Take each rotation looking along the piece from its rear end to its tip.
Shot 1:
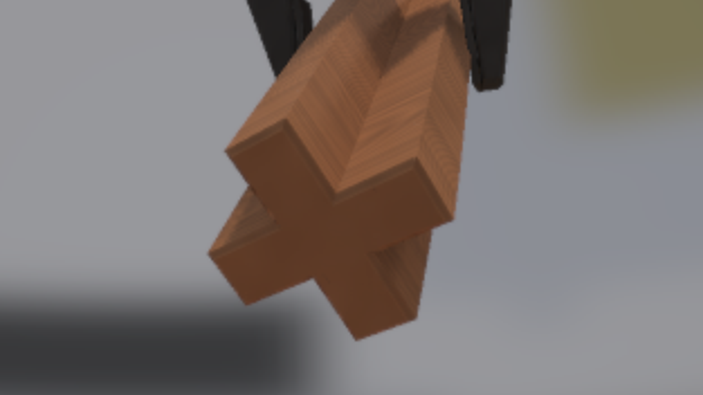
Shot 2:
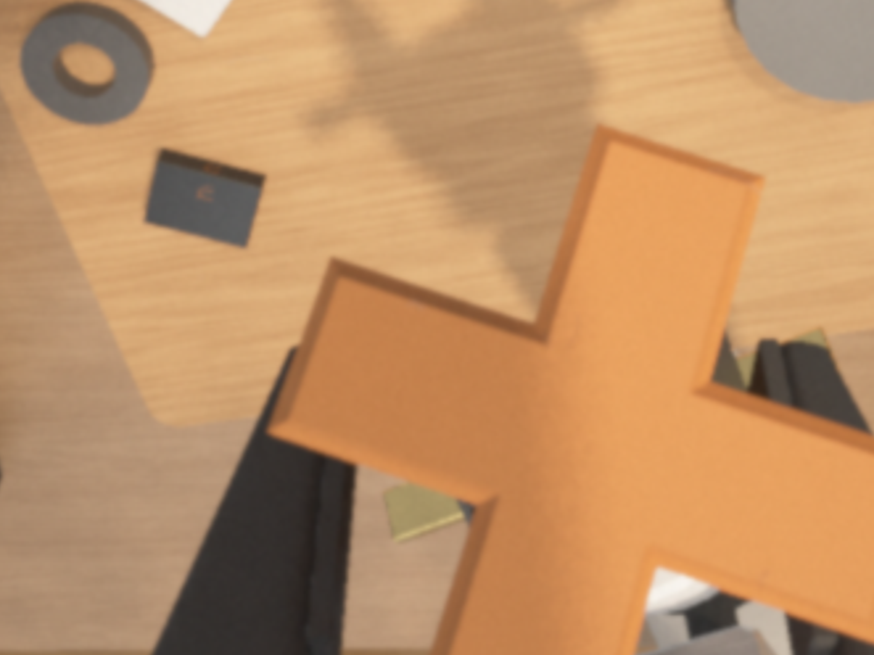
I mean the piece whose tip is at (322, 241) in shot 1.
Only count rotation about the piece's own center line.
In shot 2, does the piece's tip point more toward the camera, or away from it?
away
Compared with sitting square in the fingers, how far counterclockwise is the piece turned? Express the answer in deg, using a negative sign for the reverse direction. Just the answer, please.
-18
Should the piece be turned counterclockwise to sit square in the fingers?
yes
